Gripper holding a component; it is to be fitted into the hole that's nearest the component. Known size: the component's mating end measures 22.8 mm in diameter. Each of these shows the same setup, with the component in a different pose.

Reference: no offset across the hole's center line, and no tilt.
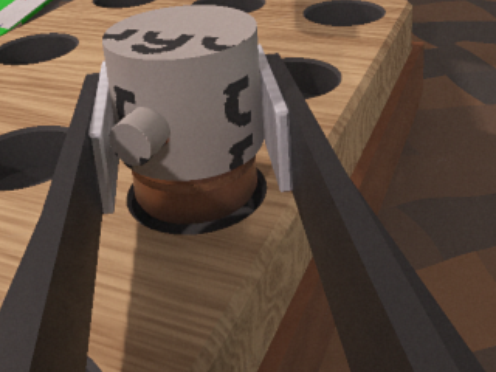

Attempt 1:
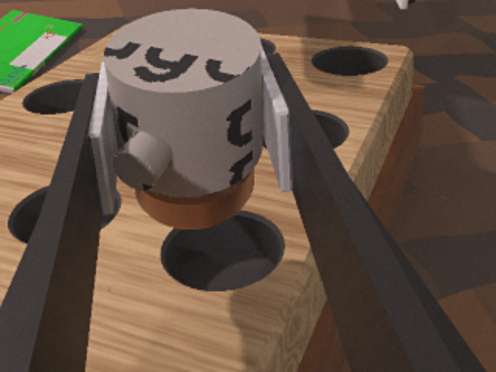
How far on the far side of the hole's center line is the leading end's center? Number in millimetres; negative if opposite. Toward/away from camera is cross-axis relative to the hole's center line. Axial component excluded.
-6.0
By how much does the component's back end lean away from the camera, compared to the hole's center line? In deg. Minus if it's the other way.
-11
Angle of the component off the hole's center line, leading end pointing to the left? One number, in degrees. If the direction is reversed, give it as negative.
1
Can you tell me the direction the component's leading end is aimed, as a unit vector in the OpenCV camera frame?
[0.04, 0.87, 0.50]

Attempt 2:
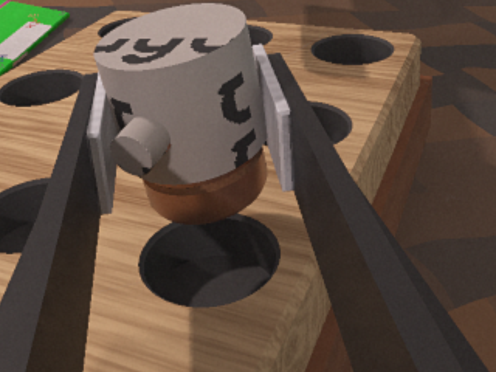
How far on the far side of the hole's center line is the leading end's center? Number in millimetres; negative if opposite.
5.7
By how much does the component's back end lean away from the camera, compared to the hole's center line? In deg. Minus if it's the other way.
-2
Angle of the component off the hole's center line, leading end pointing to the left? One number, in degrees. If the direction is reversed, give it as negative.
-7
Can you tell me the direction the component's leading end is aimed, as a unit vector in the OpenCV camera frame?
[0.20, 0.91, 0.37]

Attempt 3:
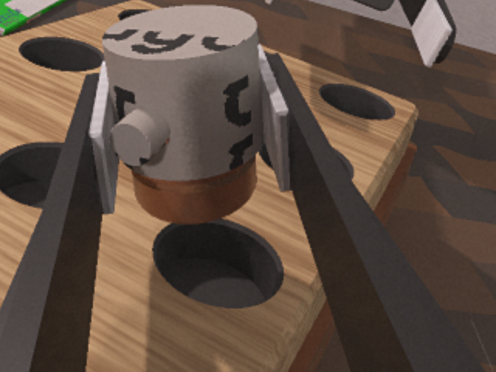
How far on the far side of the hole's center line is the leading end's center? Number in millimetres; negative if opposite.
-1.6
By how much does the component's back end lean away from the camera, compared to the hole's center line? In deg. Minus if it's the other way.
-3
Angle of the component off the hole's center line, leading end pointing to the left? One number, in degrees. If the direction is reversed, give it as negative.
-17
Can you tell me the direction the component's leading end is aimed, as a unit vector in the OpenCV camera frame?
[0.07, 0.94, 0.34]

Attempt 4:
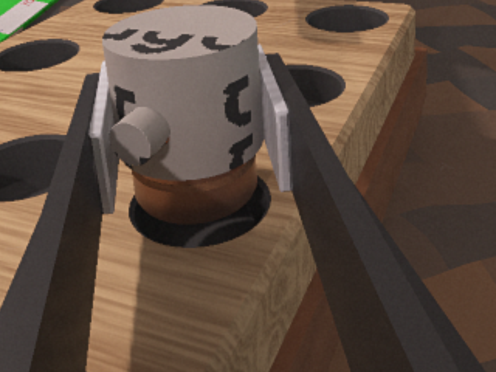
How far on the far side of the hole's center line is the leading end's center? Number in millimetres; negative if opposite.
2.0
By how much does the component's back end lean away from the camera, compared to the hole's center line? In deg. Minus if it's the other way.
0
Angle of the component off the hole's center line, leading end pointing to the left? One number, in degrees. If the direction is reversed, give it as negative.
0
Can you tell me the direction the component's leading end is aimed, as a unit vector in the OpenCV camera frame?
[0.07, 0.94, 0.33]
